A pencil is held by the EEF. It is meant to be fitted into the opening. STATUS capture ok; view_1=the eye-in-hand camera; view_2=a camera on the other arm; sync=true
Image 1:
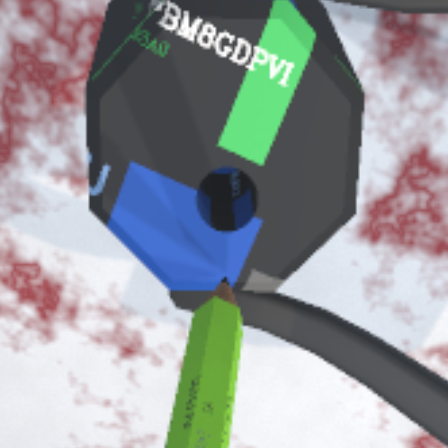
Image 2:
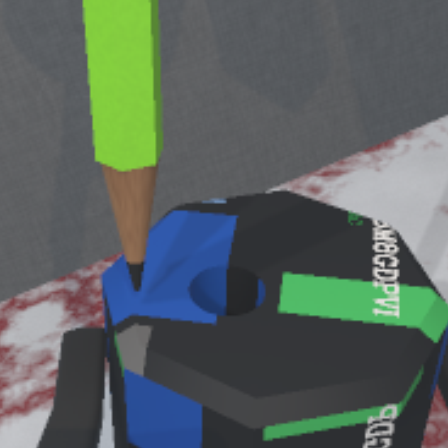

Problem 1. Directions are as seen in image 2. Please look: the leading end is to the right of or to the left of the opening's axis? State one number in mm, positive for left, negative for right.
+12.0
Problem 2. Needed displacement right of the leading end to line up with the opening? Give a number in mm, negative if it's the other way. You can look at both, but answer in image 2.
+12.0
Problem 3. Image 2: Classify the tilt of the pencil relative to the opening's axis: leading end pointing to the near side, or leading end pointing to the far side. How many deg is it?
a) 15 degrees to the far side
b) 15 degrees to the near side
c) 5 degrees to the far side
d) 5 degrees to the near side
d
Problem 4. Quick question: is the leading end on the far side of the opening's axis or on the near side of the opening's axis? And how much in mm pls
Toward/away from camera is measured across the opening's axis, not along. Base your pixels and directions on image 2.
2.7 mm to the near side
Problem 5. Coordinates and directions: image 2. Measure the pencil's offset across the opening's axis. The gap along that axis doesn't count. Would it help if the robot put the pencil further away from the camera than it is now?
Yes
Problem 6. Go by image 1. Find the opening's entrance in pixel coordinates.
(227, 200)
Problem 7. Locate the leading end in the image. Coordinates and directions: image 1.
(225, 279)
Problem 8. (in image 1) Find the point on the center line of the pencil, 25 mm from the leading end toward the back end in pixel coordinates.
(216, 334)
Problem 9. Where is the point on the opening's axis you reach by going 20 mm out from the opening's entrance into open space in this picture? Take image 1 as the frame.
(230, 238)
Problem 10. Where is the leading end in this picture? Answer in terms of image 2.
(137, 289)
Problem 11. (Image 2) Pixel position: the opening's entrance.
(227, 290)
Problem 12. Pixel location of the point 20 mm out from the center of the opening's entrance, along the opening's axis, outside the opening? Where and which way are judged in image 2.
(231, 166)
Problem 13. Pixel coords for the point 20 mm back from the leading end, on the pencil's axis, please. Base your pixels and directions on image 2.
(129, 155)
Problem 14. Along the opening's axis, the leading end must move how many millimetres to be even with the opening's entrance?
2.5 mm
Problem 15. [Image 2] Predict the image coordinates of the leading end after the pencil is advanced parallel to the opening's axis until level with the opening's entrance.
(137, 303)
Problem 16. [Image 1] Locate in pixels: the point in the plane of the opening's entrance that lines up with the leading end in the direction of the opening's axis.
(225, 274)
